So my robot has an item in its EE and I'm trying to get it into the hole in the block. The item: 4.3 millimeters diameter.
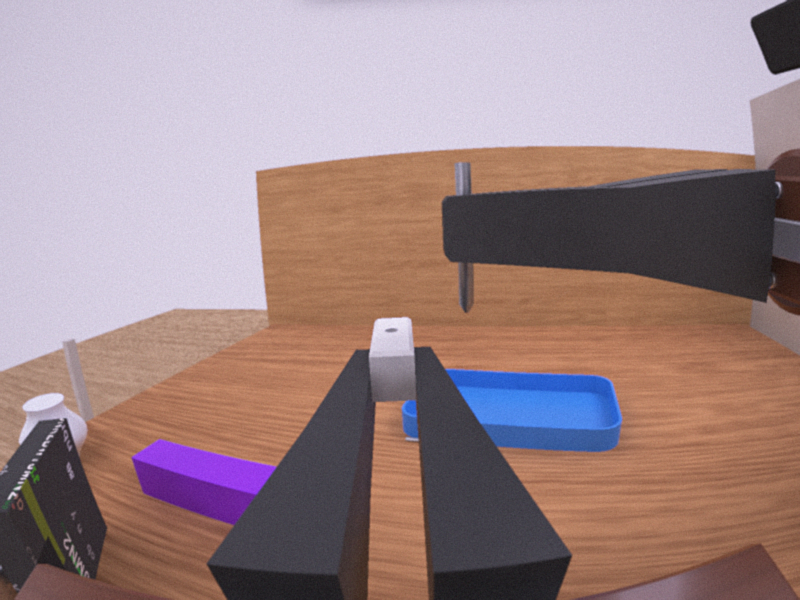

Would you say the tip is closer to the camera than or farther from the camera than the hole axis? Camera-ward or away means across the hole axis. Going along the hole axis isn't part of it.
closer
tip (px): (466, 312)
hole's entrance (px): (391, 330)
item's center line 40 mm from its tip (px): (462, 168)
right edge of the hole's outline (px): (398, 330)
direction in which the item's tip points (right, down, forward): [0.05, 0.97, 0.25]
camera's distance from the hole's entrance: 14.5 cm
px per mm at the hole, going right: 3.0
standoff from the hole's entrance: 11 mm
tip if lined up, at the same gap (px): (389, 299)
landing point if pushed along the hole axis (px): (466, 347)
